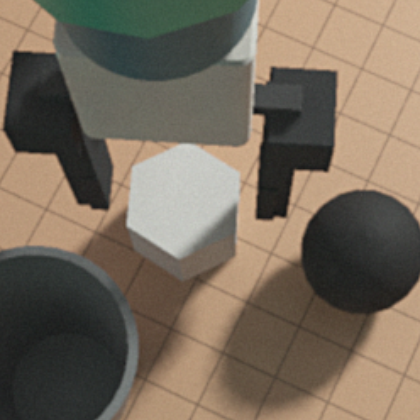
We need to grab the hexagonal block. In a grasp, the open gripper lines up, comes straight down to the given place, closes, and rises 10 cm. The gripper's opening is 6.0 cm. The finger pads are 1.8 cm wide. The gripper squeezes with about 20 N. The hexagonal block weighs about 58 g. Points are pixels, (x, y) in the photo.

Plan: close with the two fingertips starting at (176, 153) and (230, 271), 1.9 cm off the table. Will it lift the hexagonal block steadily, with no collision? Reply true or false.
true
